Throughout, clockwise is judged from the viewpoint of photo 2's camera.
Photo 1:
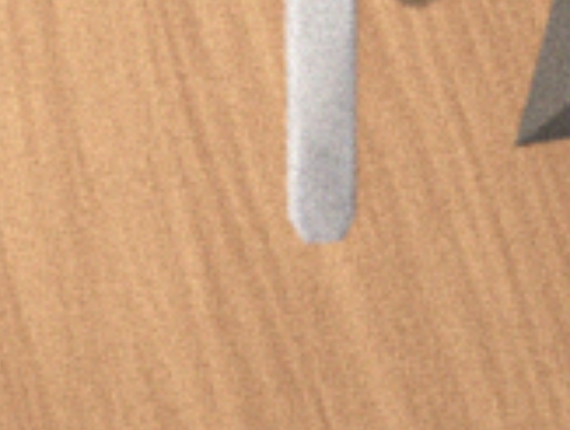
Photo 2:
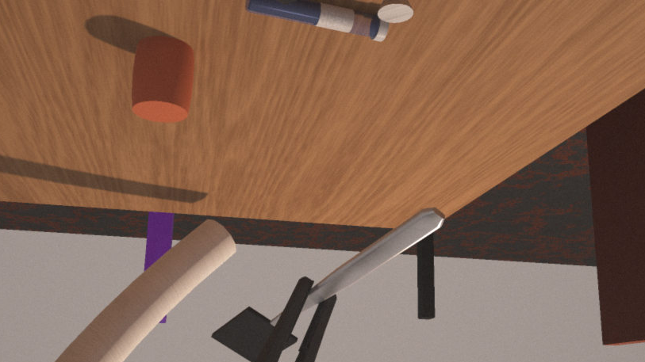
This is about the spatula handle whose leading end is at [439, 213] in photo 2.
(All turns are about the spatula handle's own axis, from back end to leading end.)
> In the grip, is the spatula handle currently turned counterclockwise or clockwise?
clockwise
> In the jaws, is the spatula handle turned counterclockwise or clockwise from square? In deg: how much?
clockwise, 4 degrees
